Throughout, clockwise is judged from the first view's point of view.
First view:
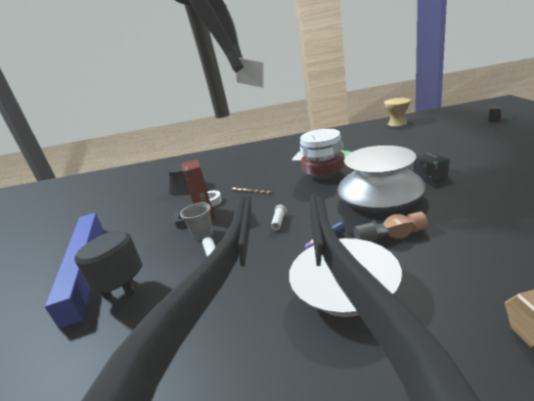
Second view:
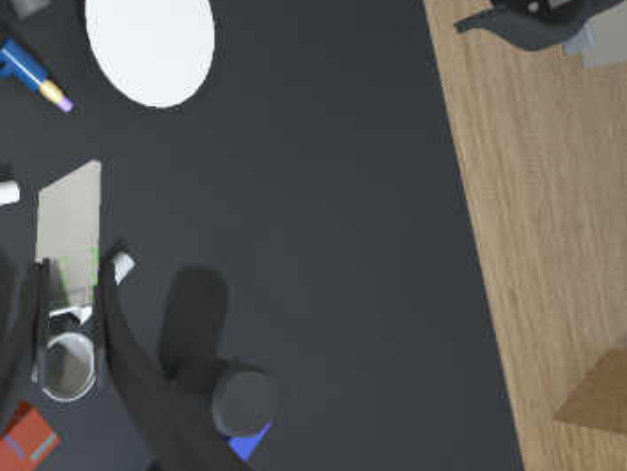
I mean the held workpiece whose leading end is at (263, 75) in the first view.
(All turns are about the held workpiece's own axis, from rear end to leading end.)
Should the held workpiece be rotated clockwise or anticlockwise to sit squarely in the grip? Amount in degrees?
32° clockwise
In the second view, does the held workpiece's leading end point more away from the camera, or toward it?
Away
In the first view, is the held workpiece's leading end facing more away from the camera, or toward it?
Toward
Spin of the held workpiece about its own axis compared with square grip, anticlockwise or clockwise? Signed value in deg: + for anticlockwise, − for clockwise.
+32
